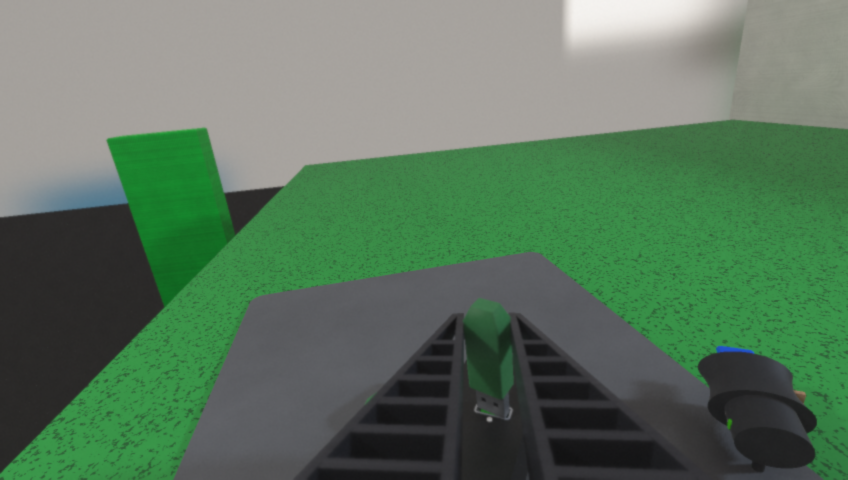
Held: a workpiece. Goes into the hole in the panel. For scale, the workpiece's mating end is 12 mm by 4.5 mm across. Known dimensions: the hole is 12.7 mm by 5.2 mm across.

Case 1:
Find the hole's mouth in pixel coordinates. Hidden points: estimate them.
[493, 409]
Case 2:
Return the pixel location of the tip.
[493, 409]
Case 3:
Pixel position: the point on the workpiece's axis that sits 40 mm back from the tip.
[486, 324]
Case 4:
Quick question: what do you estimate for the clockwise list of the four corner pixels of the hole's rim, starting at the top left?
[479, 401], [510, 409], [507, 418], [475, 410]
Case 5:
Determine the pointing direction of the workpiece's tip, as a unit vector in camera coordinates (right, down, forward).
[0.12, 0.91, 0.39]
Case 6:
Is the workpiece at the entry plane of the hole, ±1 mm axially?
yes
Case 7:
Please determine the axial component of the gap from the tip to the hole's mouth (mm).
0.3 mm
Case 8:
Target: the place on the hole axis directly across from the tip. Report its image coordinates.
[493, 409]
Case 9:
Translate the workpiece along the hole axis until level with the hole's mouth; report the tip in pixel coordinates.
[493, 409]
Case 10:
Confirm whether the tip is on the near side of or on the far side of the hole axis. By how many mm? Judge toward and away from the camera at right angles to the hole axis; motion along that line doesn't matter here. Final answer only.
0.0 mm
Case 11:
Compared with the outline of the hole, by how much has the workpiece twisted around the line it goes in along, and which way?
Clockwise, 12.8°.
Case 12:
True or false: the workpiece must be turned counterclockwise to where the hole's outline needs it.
True
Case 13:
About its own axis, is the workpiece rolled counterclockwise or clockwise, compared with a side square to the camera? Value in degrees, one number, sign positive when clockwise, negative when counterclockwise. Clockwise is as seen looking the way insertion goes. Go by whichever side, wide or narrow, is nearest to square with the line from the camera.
31.0
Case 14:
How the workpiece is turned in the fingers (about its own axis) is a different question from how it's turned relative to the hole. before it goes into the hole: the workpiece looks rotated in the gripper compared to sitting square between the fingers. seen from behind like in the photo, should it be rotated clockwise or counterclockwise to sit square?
counterclockwise
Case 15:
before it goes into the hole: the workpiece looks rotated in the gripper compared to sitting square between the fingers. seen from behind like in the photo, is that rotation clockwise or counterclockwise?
clockwise
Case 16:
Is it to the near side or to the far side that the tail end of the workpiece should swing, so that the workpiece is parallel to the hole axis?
far side
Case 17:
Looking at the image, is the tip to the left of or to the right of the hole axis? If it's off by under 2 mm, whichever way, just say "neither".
neither
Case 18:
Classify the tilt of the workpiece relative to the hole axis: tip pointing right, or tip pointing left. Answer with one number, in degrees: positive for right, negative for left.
1.5
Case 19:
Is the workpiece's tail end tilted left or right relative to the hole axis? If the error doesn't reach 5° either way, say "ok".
ok
